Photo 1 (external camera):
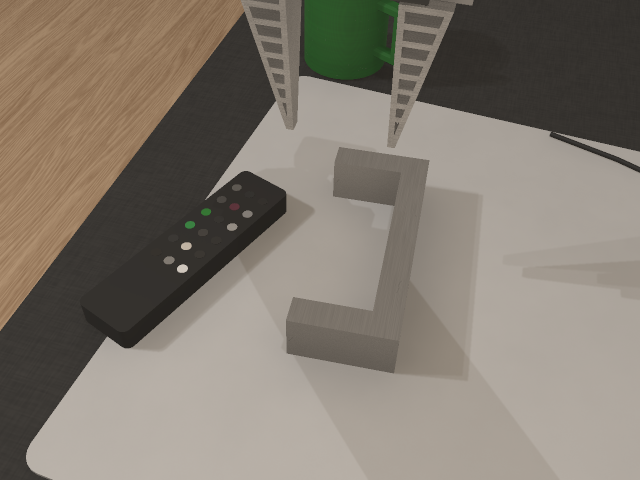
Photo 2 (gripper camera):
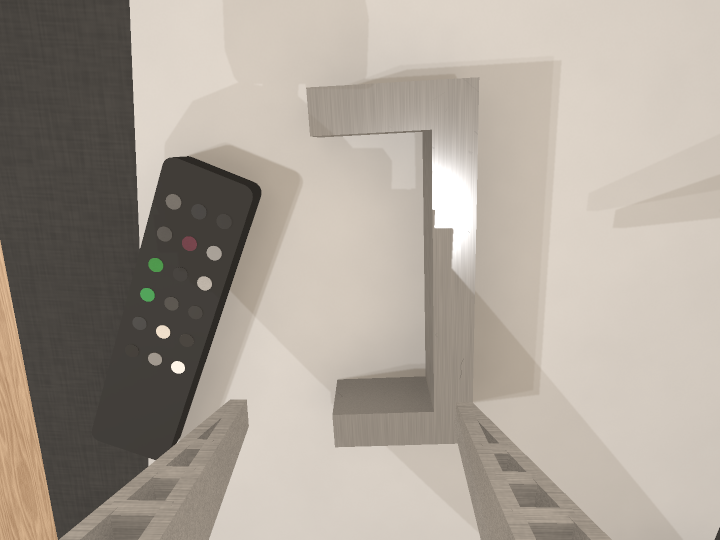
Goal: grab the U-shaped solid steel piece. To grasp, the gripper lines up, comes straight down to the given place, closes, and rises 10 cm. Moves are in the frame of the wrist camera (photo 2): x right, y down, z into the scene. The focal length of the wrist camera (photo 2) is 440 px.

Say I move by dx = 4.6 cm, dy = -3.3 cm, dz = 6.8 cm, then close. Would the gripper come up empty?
Yes

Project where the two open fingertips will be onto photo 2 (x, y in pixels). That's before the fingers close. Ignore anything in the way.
[399, 279] and [530, 280]
